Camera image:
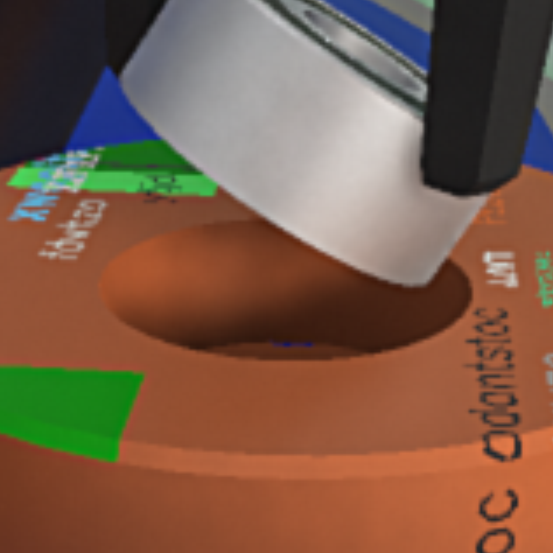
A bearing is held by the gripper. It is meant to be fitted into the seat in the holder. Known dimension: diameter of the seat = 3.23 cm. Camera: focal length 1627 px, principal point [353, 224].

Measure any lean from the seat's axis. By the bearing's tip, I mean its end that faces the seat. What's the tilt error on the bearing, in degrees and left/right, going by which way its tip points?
32° left
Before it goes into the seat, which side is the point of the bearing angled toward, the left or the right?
It's angled toward the left.
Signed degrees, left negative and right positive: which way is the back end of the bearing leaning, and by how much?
+32°
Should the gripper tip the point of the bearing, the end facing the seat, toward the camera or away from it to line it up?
Away from it
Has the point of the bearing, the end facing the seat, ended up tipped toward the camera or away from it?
Toward the camera
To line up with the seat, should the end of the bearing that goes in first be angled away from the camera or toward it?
away
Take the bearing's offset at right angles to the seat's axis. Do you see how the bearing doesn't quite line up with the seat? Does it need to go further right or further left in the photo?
It needs to go further right.
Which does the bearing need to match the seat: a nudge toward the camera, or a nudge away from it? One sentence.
It needs a nudge toward the camera.
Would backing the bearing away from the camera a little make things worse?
Yes
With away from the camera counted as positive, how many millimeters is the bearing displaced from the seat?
2.1 mm
